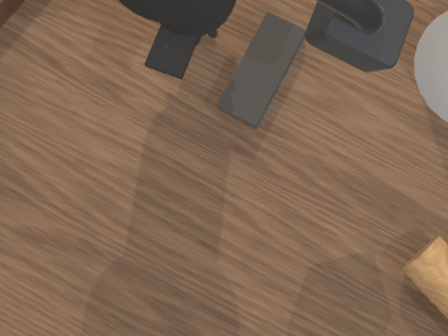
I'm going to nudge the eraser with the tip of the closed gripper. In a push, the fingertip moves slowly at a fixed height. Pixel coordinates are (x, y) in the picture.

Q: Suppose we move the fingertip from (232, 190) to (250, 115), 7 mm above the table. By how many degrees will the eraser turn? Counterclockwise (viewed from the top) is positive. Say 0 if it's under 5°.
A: 0
